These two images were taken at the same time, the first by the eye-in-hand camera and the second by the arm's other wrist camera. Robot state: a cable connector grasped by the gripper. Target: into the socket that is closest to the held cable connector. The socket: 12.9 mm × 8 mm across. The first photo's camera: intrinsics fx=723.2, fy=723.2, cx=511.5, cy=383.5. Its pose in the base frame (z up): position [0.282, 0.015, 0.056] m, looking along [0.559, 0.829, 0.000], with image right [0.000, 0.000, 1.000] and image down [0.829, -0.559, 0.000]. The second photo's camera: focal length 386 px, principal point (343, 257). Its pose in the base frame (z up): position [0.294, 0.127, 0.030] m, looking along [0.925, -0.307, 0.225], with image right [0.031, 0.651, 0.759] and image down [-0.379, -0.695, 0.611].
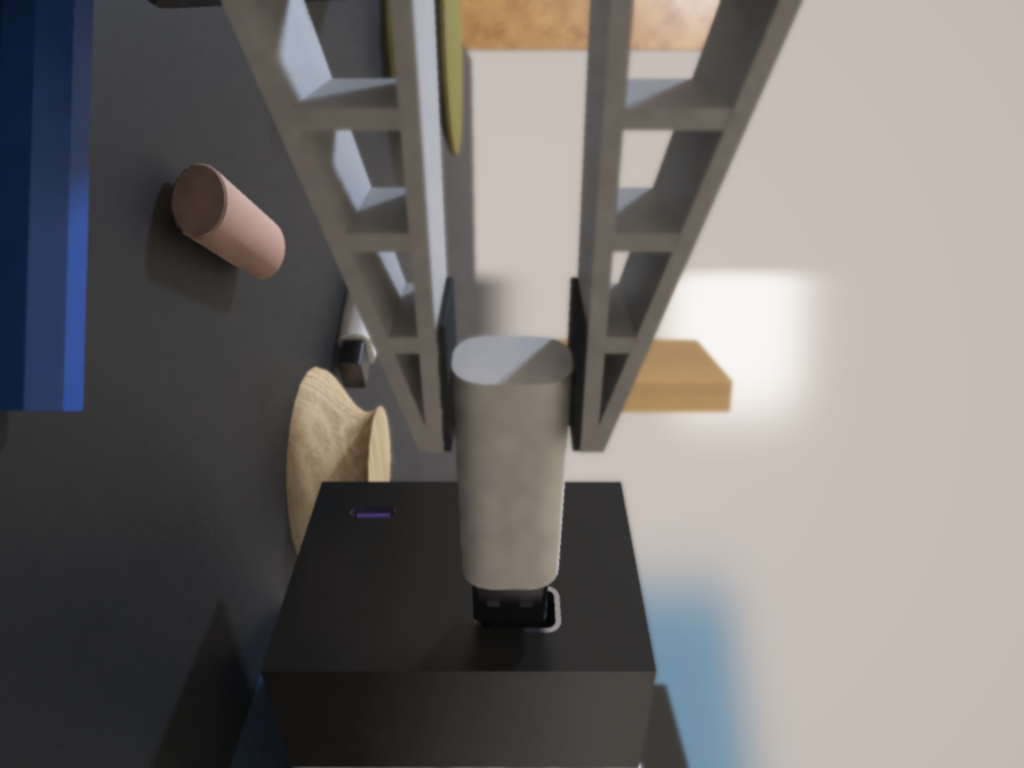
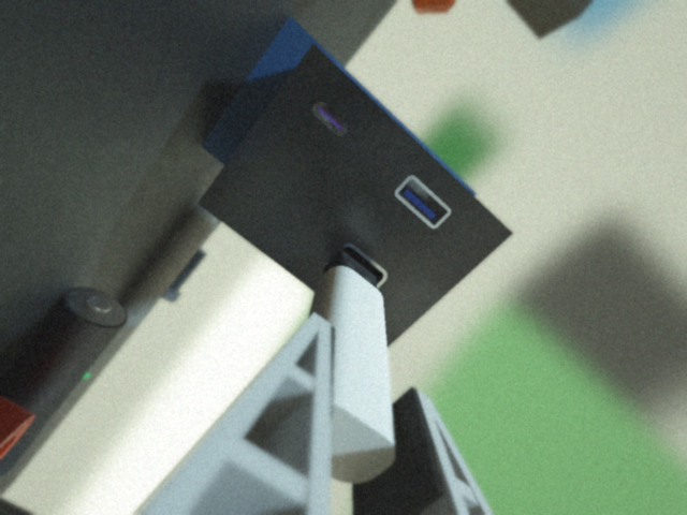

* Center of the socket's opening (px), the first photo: (517, 608)
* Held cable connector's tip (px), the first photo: (509, 604)
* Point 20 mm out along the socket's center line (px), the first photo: (518, 525)
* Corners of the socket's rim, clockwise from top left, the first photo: (480, 590), (553, 590), (556, 628), (479, 628)
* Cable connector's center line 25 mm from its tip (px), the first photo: (510, 499)
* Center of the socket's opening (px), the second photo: (357, 270)
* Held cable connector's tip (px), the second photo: (350, 273)
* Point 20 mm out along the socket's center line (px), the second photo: (357, 310)
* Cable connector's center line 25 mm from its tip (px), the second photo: (346, 332)
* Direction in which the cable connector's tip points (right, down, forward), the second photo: [0.05, -0.41, 0.91]
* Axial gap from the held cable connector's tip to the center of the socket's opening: 2.3 mm
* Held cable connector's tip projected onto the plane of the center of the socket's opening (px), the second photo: (350, 270)
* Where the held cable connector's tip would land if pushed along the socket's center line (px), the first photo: (509, 612)
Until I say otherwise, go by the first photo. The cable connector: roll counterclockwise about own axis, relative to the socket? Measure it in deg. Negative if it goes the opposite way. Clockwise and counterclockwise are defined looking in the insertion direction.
0
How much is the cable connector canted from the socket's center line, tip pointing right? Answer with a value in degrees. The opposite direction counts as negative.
-1
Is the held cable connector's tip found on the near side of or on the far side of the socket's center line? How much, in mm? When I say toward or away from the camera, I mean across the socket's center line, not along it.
0.9 mm to the near side
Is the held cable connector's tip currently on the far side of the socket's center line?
No
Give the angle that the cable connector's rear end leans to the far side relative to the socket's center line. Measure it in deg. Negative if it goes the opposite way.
-2
